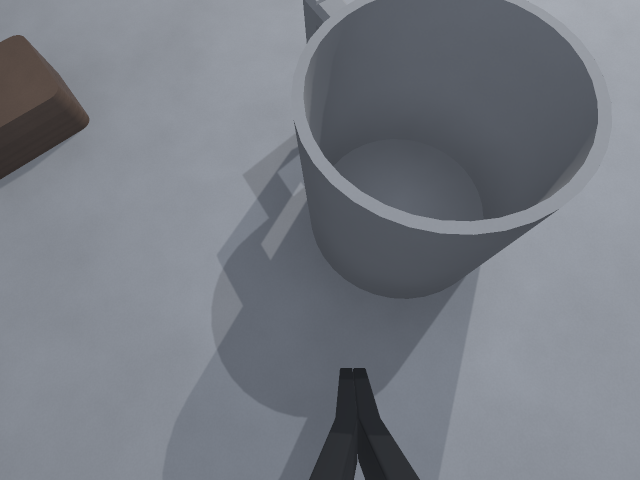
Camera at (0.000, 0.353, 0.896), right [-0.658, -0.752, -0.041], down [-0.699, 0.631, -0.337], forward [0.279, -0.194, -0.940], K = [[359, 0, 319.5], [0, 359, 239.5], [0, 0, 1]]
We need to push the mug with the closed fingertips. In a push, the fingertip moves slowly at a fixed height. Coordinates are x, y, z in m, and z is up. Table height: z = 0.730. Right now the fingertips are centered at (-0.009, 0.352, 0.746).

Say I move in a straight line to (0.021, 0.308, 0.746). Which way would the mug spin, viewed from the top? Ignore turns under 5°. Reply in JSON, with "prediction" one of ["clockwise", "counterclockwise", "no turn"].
{"prediction": "no turn"}
